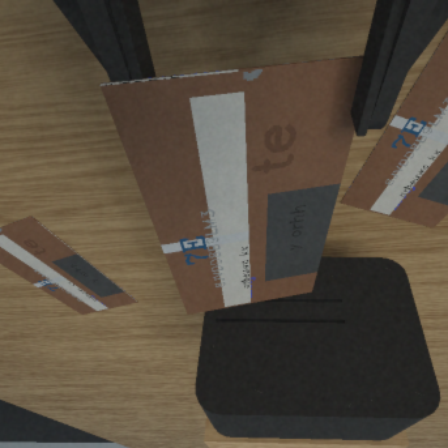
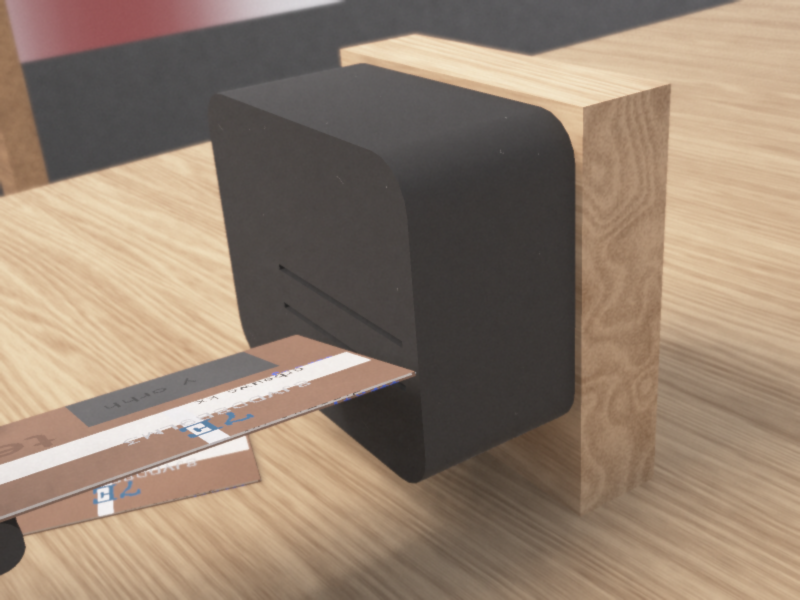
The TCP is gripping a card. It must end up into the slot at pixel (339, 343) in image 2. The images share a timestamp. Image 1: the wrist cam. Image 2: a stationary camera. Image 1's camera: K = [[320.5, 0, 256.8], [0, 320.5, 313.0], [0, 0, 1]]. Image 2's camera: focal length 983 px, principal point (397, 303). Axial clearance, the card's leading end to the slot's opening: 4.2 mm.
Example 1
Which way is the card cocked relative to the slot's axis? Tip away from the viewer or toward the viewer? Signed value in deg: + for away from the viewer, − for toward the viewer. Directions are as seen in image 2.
0
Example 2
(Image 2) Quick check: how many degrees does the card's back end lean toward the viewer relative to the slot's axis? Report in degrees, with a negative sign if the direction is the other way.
0
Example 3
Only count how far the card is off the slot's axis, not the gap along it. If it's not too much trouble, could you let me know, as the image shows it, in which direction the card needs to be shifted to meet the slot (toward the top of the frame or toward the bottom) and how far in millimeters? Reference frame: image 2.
Toward the top of the frame, 2.9 mm
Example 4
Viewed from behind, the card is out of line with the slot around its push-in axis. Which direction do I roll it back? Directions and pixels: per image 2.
Clockwise
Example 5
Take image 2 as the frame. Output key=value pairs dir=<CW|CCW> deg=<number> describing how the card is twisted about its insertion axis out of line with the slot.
dir=CCW deg=13
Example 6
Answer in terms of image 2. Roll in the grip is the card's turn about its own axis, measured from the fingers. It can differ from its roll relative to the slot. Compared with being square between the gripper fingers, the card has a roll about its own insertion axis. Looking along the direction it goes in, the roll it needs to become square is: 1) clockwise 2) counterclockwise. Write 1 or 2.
1
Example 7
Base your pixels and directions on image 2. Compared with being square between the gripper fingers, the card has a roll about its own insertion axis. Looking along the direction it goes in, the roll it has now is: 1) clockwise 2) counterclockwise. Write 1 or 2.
2
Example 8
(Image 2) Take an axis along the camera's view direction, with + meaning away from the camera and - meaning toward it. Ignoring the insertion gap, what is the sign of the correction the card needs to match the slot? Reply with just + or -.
+
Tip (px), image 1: (250, 302)
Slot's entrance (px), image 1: (279, 300)
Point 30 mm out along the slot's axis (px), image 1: (283, 254)
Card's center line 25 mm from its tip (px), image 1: (249, 265)
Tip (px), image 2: (350, 352)
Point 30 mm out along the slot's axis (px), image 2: (220, 386)
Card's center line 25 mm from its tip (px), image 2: (244, 387)
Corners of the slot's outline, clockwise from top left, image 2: (285, 302), (403, 384), (404, 391), (286, 308)
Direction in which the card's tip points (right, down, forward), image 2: [0.84, -0.26, 0.47]
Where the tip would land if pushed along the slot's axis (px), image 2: (366, 346)
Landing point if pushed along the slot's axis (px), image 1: (251, 307)
